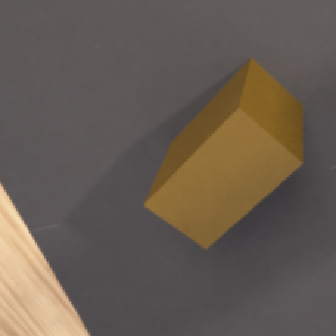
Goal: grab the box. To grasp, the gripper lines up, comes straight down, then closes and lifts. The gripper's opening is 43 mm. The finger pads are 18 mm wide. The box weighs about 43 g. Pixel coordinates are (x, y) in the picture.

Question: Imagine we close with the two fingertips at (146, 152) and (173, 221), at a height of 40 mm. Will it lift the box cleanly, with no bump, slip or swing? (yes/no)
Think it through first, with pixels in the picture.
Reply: Way in: clear.
The fingers overlap it by 25 mm from their tips.
They only catch its edge, so the first finger pushes it aside.
Answer: no
